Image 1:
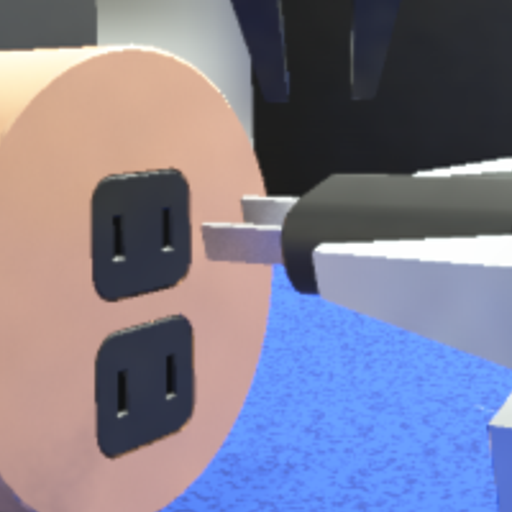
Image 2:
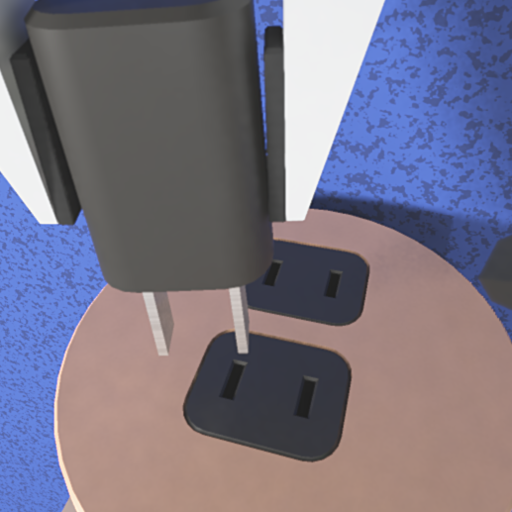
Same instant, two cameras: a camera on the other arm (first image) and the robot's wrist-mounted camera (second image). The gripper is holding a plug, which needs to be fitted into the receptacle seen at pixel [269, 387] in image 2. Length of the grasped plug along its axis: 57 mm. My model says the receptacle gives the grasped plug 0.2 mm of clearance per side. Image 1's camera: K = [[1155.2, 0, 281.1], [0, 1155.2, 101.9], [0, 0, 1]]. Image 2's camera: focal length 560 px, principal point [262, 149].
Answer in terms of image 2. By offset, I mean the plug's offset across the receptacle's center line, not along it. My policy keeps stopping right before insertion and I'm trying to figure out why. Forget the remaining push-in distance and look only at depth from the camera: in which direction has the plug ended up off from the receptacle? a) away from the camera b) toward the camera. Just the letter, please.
a

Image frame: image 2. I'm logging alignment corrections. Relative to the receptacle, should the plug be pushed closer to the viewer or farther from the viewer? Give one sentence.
It should be pushed closer to the viewer.

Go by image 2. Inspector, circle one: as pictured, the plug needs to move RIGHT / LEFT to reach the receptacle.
Right

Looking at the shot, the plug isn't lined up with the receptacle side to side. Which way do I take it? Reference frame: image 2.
Right

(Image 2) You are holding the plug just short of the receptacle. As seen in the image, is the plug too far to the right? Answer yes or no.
No

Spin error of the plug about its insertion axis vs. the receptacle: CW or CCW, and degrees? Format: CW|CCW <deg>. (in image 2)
CCW 15

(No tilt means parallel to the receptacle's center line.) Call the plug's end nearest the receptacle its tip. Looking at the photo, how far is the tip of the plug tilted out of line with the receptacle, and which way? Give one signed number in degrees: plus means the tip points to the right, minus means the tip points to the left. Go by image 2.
2°
